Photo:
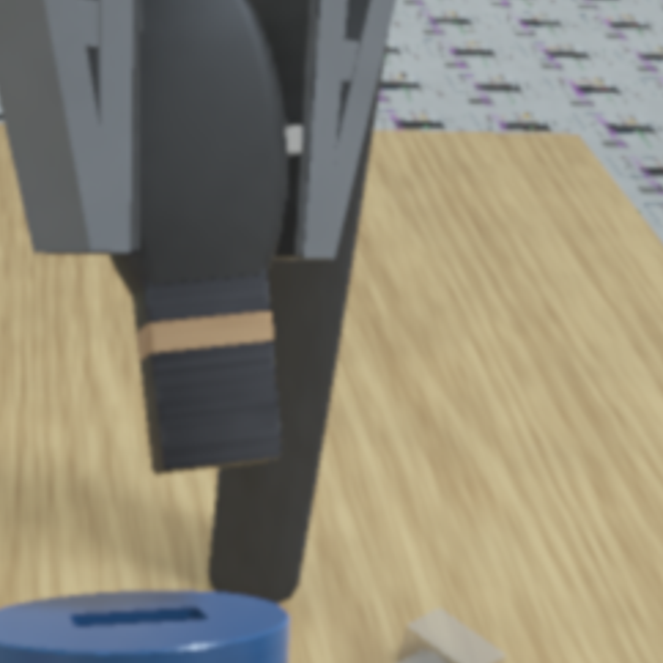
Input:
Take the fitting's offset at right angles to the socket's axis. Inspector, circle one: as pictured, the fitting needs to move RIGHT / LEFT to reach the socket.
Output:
Left
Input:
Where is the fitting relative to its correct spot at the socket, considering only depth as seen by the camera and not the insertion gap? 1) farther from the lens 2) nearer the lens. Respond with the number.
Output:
1
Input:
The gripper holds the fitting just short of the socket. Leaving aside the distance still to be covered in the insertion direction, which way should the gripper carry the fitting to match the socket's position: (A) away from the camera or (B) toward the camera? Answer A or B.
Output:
B
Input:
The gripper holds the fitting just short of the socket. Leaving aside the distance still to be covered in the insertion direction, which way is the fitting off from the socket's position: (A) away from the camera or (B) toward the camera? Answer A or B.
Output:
A
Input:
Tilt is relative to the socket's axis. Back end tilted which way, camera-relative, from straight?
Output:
Away from the camera.
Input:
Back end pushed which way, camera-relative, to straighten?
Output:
Toward the camera.
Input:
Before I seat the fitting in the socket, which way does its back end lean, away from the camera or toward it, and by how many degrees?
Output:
Away from the camera, by 7 degrees.
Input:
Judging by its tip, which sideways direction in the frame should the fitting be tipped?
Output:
Left
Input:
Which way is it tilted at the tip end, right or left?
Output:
right
